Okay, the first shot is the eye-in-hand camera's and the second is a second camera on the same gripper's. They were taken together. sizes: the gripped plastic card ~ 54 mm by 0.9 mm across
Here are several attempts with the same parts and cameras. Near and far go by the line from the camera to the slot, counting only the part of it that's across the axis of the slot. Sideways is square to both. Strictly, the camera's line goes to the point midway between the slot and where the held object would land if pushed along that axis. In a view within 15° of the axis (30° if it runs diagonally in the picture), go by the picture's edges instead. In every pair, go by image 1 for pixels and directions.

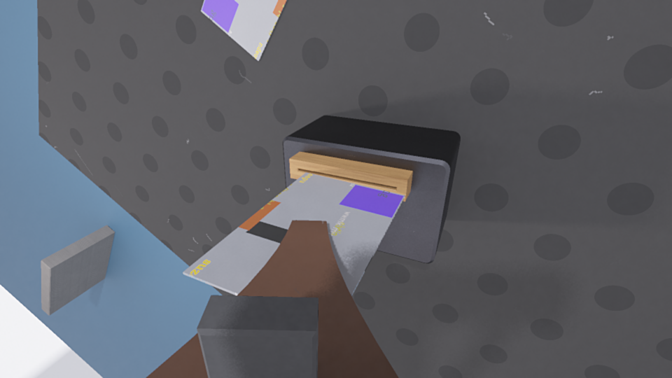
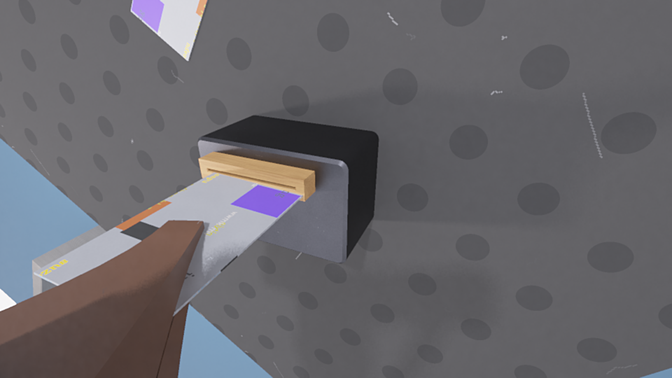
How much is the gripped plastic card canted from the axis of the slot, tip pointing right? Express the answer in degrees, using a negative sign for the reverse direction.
0.0

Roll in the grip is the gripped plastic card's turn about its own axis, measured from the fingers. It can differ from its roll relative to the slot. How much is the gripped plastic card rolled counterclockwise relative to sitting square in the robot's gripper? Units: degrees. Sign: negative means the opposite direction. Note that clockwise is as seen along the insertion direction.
0.0

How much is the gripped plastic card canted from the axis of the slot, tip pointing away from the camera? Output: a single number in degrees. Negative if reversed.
0.0
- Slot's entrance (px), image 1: [344, 179]
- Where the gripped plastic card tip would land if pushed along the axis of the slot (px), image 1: [353, 182]
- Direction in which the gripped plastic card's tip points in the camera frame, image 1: [0.40, -0.42, 0.81]

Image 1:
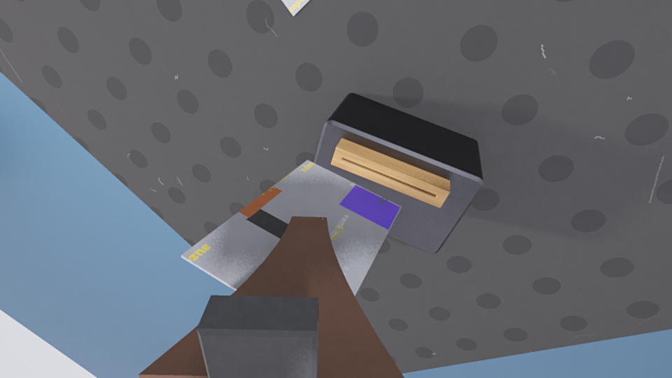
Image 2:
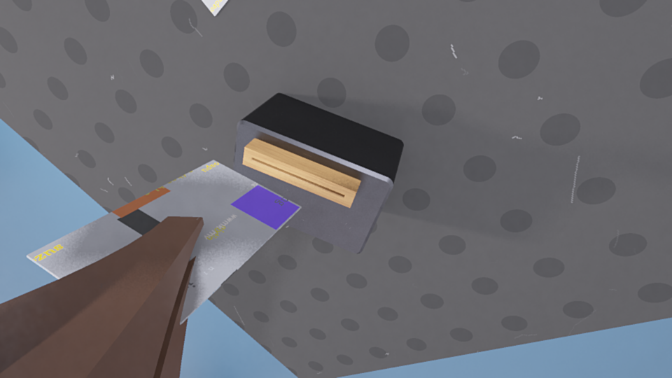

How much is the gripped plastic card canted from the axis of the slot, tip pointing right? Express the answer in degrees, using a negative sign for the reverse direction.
8.9

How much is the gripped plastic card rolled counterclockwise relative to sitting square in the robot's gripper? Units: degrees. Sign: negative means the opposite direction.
-15.2

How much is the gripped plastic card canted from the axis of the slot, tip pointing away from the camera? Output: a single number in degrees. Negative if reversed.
3.8
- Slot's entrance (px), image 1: [388, 177]
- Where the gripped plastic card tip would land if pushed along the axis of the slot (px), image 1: [360, 167]
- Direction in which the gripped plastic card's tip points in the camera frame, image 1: [0.40, -0.42, 0.81]

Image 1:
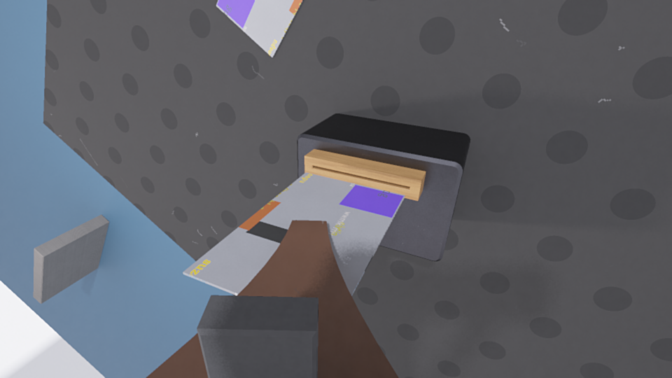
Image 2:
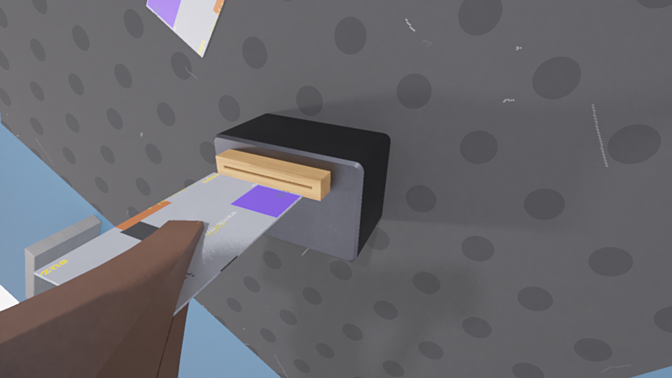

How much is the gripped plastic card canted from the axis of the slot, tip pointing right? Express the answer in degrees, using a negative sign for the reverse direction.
0.0

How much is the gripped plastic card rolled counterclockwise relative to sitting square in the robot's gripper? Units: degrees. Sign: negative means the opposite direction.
0.0

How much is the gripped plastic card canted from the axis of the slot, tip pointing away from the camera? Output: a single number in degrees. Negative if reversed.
0.0
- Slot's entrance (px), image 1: [358, 177]
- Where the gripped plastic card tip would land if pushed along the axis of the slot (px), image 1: [358, 177]
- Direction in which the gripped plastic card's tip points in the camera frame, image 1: [0.40, -0.42, 0.81]

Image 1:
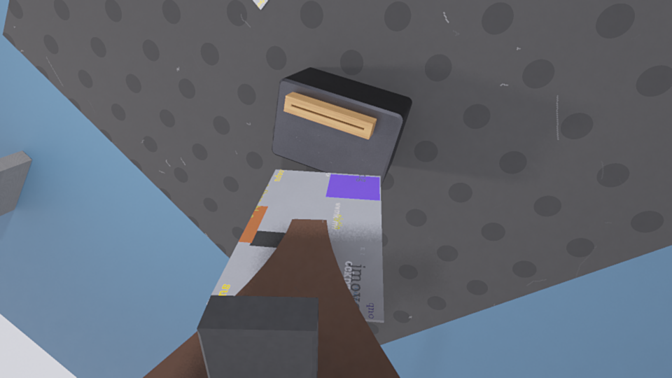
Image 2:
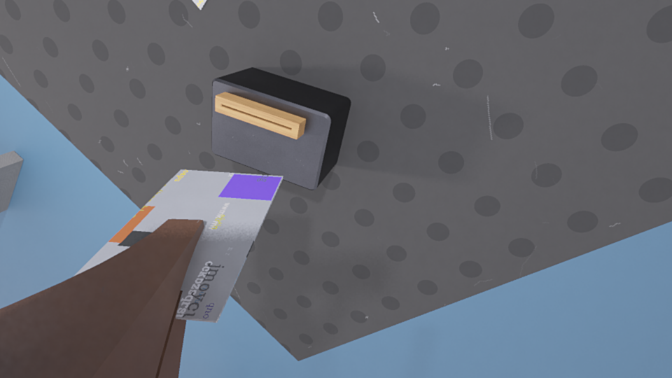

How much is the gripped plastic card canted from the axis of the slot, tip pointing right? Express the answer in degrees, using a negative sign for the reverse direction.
-13.0

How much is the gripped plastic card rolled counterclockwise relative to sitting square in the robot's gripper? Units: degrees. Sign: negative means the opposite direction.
0.6

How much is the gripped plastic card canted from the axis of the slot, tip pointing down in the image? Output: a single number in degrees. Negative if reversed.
-3.1
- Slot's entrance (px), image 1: [326, 117]
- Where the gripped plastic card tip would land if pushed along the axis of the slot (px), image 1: [361, 131]
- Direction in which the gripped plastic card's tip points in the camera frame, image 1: [0.10, -0.53, 0.84]

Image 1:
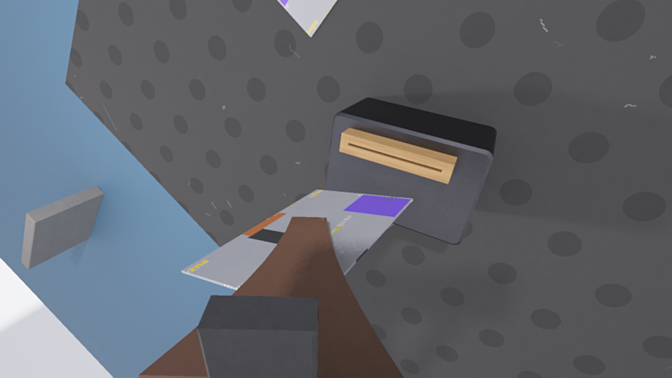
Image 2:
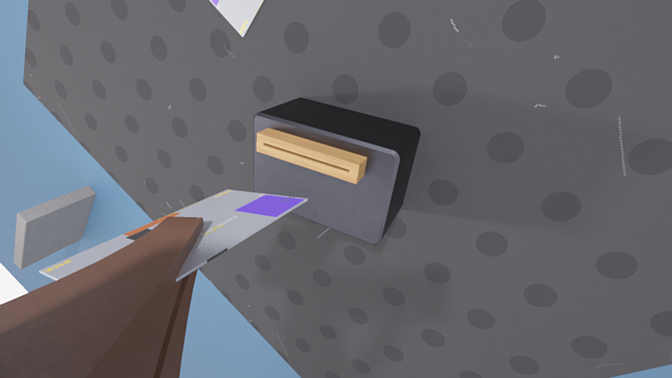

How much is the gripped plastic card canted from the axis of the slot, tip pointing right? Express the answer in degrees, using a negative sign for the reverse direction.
5.0

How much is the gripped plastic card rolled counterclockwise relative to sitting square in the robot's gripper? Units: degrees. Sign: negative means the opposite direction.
11.7

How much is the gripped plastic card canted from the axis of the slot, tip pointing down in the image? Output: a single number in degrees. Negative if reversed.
3.7
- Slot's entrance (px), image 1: [392, 157]
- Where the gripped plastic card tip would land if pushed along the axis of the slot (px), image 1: [379, 173]
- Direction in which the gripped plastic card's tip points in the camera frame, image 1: [0.50, -0.33, 0.80]

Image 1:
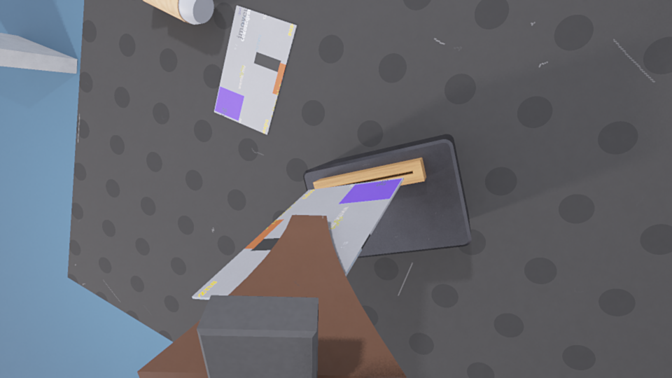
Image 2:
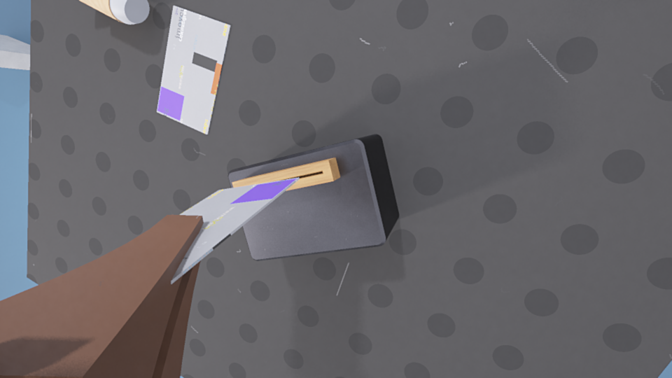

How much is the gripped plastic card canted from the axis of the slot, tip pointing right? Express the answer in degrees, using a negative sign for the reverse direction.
5.1

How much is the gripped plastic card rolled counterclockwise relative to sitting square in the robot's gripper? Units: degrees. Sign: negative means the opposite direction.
21.1

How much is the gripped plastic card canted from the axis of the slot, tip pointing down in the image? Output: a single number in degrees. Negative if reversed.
-13.6
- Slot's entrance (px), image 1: [365, 181]
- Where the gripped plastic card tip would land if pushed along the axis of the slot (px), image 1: [364, 176]
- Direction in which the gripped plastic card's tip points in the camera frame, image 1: [0.40, -0.42, 0.81]
